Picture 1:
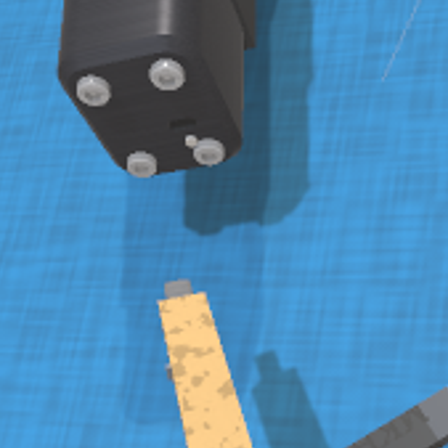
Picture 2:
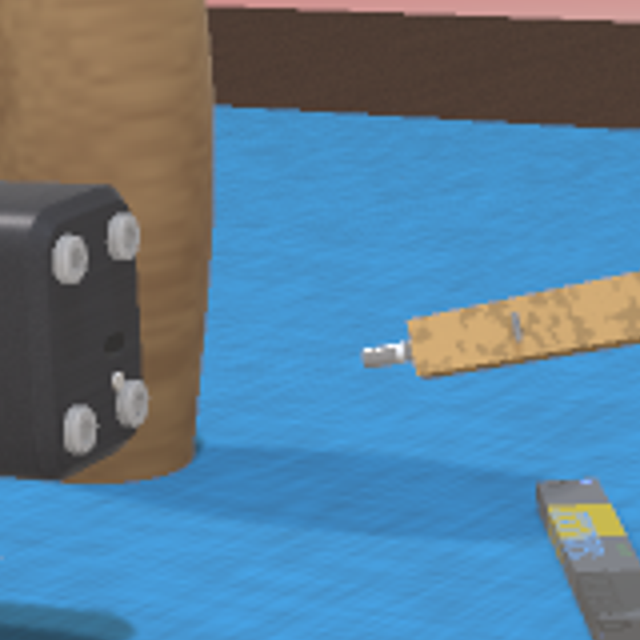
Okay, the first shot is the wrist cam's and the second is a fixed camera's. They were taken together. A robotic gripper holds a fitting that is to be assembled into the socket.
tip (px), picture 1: (176, 284)
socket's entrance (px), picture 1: (182, 124)
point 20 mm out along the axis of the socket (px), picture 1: (178, 232)
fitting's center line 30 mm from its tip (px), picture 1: (217, 444)
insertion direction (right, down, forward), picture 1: [0.00, -0.94, 0.34]
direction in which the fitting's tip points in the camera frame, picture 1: [-0.23, -0.80, 0.56]
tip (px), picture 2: (365, 359)
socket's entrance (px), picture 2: (114, 344)
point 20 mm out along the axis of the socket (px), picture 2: (285, 355)
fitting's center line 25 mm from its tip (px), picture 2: (605, 314)
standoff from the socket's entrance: 29.0 mm
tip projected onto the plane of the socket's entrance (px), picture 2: (115, 344)
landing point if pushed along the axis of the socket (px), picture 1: (183, 124)
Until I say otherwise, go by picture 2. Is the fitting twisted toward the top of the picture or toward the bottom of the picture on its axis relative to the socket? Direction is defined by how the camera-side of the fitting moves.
up
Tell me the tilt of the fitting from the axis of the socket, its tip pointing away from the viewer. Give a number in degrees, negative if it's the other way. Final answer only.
-14
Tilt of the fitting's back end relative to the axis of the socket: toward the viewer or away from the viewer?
away
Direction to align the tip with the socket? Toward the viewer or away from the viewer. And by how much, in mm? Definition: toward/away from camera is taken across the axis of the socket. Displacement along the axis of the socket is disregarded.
toward, 0.1 mm
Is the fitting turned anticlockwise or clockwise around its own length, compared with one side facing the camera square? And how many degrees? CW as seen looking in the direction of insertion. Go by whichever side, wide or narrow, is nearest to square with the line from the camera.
Can't tell exactly from this view: somewhere between 33° clockwise and 15° anticlockwise. I'd look again from closer, or from another side.
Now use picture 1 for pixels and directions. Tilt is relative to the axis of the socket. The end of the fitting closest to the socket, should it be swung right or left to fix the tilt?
It should be swung right.
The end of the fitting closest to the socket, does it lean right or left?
It leans left.
